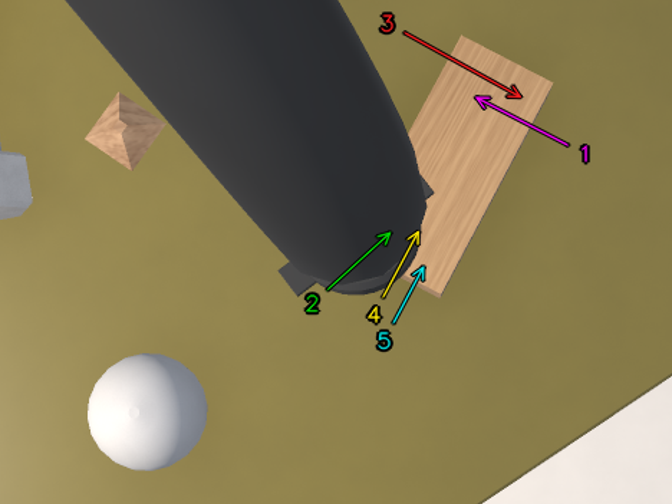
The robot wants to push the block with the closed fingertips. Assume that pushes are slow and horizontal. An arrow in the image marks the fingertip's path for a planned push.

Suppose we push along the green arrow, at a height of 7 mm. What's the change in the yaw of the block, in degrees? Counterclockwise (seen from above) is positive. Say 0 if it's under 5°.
0
